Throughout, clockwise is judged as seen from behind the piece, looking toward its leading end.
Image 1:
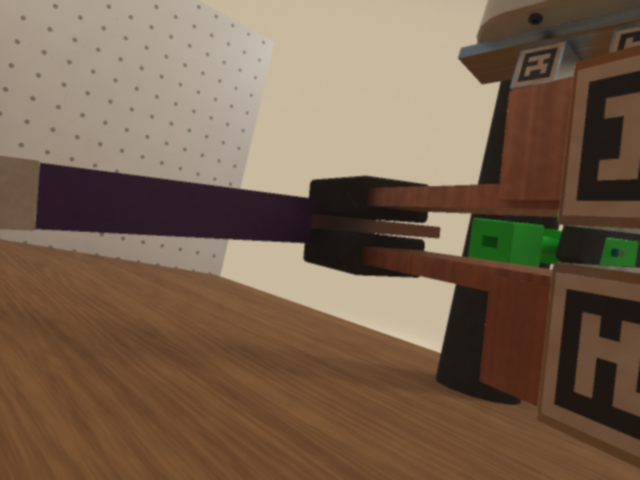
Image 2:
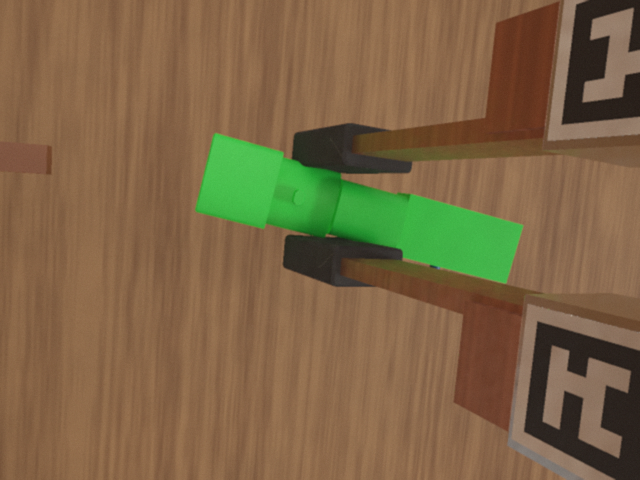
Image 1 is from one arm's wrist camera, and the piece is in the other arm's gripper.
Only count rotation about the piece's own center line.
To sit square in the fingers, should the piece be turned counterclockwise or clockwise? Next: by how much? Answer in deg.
clockwise, 2°
